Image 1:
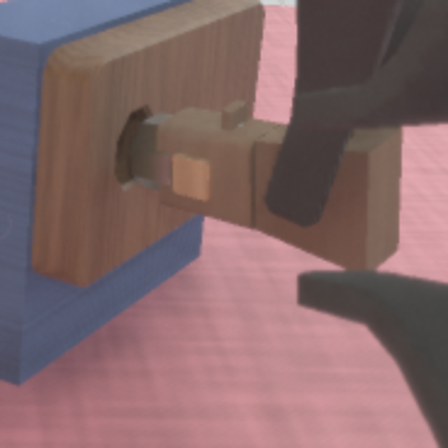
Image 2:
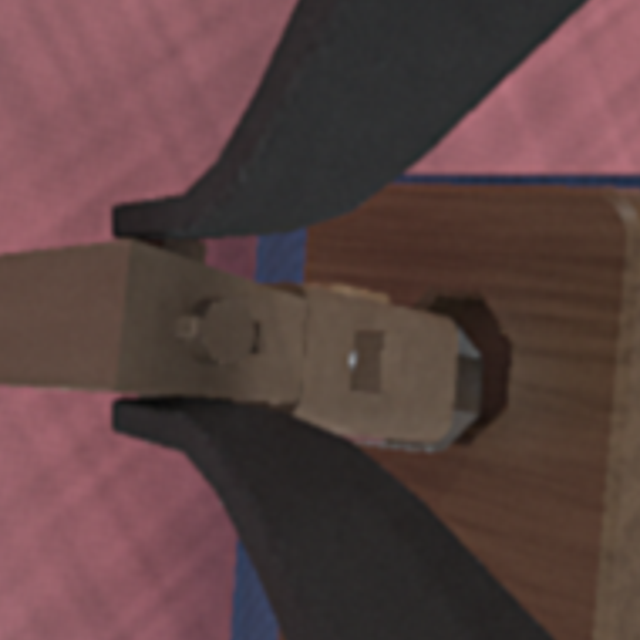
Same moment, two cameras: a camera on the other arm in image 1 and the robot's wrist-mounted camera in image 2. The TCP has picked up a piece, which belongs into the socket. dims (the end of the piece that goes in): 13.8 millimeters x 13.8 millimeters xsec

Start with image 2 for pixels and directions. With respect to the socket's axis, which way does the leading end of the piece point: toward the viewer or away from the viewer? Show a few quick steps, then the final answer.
If it were straight, the piece would be seen about 46° from end-on
It's seen about 41° from end-on
Its tail end leans 46 - 41 = 5° toward the viewer, so its leading end points away from the viewer
Answer: Away
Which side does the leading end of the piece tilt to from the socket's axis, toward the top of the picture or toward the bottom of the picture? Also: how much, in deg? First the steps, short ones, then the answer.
Leading end at [428, 385]
30 mm back along its center line: [209, 346]
If it were straight, that would be at [192, 386]
The difference has a component of 40.1 px toward the top of the picture
At about 10.33 px/mm, that's 40.1 / 10.33 = 3.9 mm
Its tail end leans asin(3.9 / 30) = 7° that way, so its leading end points toward the bottom of the picture
Answer: 7 degrees down
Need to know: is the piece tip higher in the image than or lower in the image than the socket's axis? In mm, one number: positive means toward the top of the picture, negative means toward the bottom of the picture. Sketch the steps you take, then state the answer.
Leading end at [428, 385], socket at [448, 365]
Gap along the axis ≈ 2.1 mm
Pushed straight in, it lands at [443, 385]
Its miss has a component of 19.8 px toward the bottom of the picture
Scale that way ≈ 9.43 px/mm
Offset = 19.8 / 9.43 = 2.1 mm
Answer: -2.1
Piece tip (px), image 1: [150, 149]
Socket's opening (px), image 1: [135, 147]
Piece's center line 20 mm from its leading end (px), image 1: [238, 169]
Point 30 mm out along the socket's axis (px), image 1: [279, 182]
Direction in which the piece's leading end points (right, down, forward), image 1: [-0.78, -0.20, 0.60]
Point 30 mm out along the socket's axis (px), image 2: [214, 365]
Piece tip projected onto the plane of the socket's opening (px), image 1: [140, 147]
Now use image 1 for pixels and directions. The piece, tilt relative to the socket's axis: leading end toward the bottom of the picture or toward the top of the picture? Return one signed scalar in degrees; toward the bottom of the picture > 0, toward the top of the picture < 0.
1
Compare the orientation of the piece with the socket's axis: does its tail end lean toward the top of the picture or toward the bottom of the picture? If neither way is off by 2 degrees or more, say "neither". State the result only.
neither
